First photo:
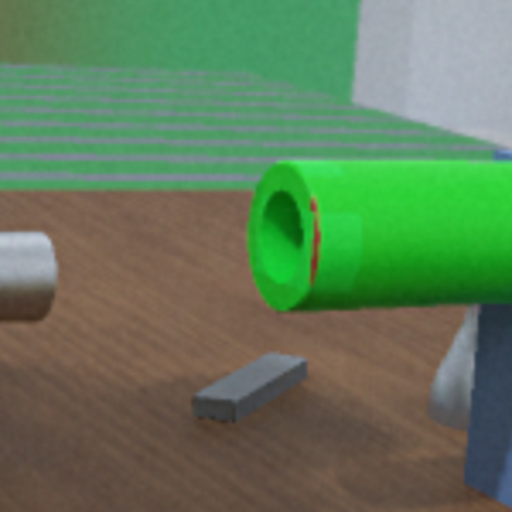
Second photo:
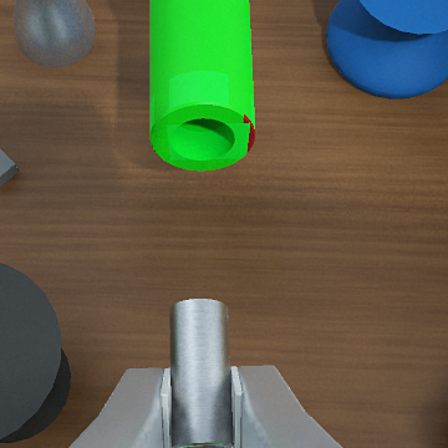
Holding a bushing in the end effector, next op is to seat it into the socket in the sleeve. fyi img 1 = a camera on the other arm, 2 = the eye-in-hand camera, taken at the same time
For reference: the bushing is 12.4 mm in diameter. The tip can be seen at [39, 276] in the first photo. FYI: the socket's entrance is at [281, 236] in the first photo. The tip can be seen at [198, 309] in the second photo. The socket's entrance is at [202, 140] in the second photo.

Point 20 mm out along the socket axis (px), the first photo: [157, 238]
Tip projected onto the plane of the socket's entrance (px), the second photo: [195, 156]
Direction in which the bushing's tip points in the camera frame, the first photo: [0.81, 0.06, 0.59]
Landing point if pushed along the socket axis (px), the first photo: [272, 269]
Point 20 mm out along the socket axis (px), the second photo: [204, 225]
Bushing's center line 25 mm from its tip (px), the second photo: [202, 427]

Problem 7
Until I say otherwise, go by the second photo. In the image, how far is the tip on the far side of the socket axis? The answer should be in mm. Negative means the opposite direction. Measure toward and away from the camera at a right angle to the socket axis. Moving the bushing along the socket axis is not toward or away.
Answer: 5.4

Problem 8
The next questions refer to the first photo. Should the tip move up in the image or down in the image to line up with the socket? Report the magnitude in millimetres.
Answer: Up, 4.9 mm

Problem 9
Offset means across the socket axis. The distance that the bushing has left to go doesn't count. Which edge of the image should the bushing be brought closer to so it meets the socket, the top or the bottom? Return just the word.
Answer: top
